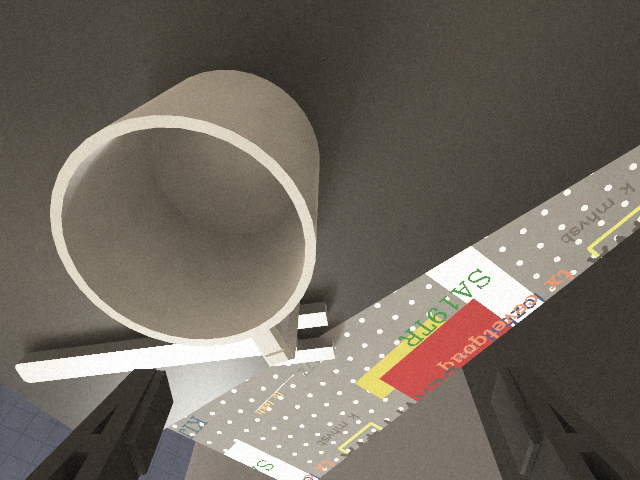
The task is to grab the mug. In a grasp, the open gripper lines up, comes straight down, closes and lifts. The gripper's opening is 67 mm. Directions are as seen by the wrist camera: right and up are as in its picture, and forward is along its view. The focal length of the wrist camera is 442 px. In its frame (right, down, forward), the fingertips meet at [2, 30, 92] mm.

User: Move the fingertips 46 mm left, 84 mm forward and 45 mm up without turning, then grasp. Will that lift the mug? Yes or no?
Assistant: No
